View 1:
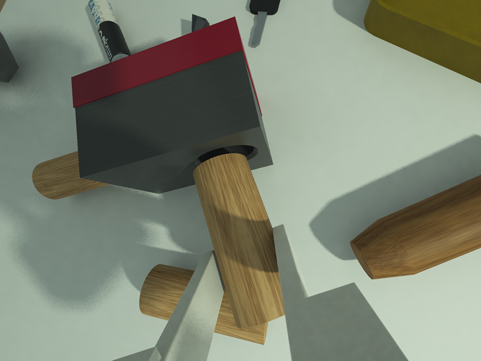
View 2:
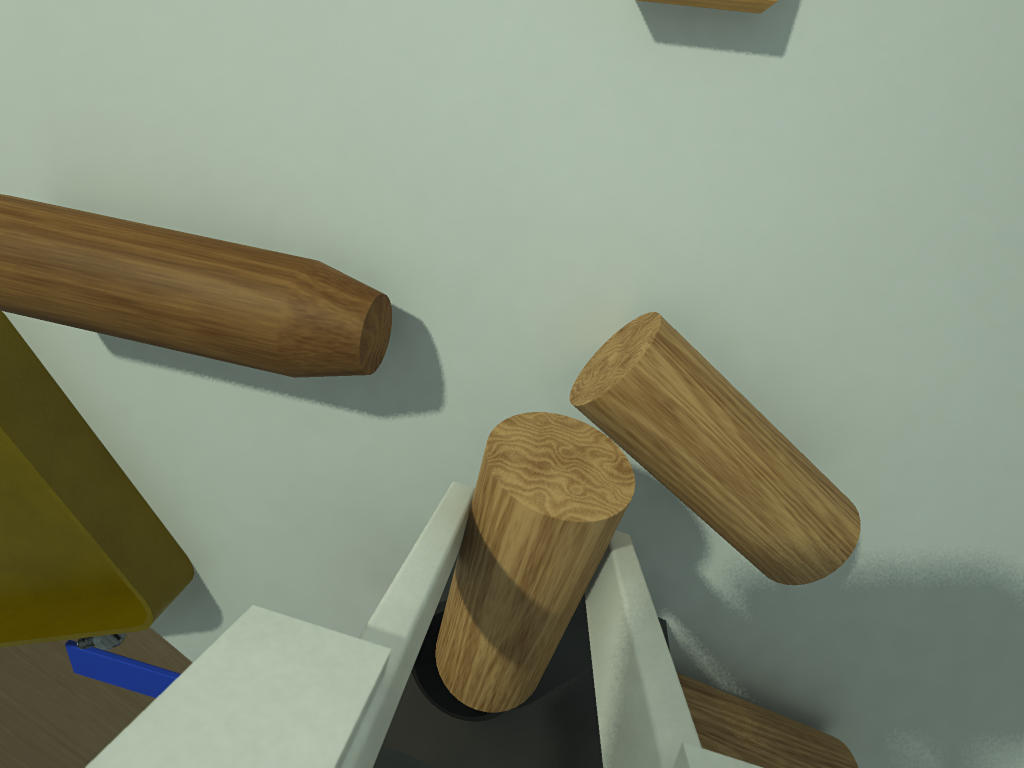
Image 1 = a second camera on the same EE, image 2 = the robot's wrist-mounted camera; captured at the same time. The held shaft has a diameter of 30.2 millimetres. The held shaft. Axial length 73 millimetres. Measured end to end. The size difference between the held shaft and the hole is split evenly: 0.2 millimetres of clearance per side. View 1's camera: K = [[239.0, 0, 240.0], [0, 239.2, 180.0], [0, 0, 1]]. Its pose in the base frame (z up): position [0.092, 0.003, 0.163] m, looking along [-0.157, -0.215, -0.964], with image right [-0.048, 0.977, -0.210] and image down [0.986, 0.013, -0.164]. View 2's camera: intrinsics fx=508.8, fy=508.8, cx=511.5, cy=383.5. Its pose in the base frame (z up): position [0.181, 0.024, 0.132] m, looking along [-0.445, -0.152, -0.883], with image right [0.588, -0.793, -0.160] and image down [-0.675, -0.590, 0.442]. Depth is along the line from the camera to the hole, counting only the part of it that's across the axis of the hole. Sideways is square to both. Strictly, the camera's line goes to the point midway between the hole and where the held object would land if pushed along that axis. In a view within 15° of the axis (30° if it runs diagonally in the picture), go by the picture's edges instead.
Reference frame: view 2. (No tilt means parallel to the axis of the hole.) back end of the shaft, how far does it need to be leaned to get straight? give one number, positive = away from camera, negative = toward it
+8°

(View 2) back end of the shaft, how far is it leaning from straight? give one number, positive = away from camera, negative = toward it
-8°

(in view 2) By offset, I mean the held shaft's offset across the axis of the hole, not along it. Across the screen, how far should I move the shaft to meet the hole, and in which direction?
4.7 mm to the left

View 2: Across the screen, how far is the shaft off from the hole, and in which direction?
4.7 mm to the right

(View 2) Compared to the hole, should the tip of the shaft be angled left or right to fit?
Left.

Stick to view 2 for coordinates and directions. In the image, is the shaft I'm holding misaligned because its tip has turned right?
Yes

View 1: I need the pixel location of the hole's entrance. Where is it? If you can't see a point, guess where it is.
[227, 157]

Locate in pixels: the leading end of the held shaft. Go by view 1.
[220, 168]

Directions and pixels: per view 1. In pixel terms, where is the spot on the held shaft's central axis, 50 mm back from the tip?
[250, 260]

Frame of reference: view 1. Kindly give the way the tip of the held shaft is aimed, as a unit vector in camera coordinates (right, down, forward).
[-0.32, -0.89, 0.32]

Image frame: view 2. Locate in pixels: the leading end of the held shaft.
[490, 652]

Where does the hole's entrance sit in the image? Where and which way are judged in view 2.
[468, 654]

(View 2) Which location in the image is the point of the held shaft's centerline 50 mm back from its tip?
[532, 536]

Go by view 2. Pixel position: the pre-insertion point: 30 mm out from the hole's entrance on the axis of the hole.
[507, 588]

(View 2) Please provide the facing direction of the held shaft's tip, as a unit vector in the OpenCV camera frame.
[-0.21, 0.81, 0.55]

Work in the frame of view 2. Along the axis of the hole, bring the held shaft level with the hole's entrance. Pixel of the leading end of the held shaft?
[484, 661]

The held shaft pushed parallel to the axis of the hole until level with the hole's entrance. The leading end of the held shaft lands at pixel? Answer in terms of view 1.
[218, 160]

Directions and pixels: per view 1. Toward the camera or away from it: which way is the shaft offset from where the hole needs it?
Away

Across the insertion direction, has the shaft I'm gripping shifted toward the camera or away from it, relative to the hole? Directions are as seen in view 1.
It has shifted away from the camera.

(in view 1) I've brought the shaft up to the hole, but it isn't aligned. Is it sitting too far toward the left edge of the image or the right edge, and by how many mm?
The left edge, 4.8 mm

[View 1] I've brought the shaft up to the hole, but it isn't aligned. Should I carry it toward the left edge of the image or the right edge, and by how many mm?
The right edge, 4.8 mm
